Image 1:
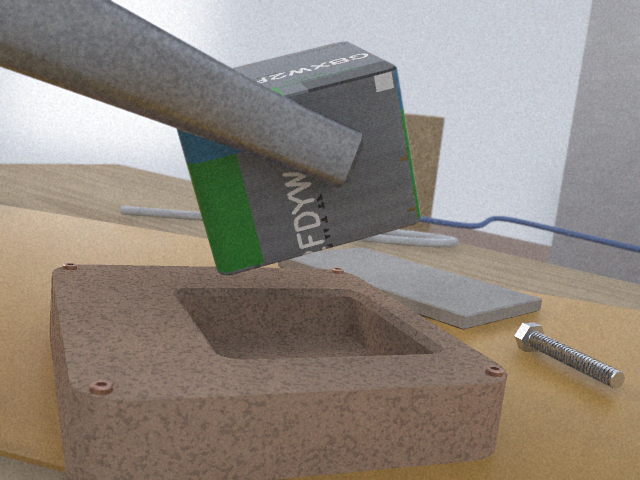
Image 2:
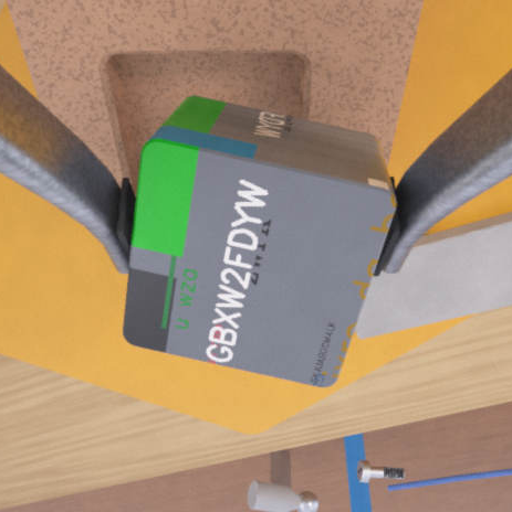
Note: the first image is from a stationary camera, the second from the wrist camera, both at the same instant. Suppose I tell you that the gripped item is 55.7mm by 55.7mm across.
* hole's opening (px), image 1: (300, 317)
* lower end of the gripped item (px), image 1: (304, 215)
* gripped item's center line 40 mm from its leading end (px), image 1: (273, 80)
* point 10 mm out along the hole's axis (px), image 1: (303, 282)
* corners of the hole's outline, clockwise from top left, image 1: (177, 289), (352, 290), (442, 350), (225, 357)
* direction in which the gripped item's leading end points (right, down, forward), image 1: [0.20, 0.90, 0.40]
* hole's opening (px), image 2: (210, 139)
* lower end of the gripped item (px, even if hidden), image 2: (263, 206)
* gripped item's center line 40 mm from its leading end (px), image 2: (247, 273)
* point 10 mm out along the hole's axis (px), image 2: (208, 159)
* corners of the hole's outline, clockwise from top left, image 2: (102, 57), (306, 56), (296, 204), (134, 204)
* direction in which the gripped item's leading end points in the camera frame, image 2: [0.11, -0.47, 0.87]
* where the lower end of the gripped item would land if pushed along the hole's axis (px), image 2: (263, 150)
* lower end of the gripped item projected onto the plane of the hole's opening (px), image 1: (295, 300)

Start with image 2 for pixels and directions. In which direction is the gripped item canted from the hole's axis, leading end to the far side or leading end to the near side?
far side

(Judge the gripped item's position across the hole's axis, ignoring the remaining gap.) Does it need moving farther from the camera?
No.

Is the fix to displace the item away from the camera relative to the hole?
No

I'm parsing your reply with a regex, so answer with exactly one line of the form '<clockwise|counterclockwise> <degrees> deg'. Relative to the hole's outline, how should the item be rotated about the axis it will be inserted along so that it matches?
counterclockwise 10 deg

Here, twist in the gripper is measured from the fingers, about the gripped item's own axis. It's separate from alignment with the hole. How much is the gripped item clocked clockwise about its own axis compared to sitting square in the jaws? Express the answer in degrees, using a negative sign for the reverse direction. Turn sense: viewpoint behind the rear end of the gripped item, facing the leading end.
11

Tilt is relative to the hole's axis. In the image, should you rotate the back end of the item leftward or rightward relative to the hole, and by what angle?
Rightward, 7°

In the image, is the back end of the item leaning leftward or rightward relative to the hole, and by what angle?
Leftward, 7°
